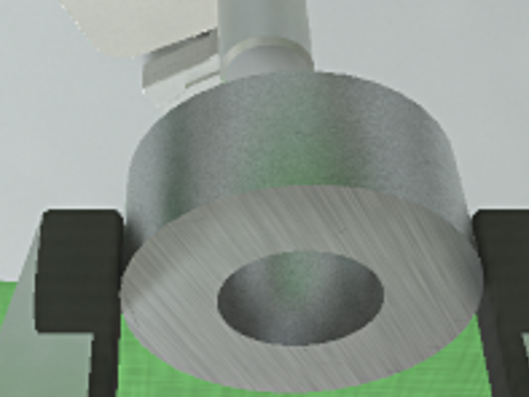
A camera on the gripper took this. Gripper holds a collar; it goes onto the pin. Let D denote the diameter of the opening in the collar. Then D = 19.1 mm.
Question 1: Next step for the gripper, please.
It's lined up and straight, so slide it straight on.

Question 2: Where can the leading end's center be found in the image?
[290, 186]

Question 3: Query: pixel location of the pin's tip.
[266, 75]

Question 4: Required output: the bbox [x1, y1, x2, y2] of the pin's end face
[225, 45, 308, 104]

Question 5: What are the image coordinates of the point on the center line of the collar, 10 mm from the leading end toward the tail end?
[296, 251]

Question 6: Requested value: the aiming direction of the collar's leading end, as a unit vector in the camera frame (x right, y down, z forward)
[0.00, -0.67, 0.74]

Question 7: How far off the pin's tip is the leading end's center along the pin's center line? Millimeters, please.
19.6 mm

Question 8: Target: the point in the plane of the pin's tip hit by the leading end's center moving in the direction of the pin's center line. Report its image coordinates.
[280, 77]
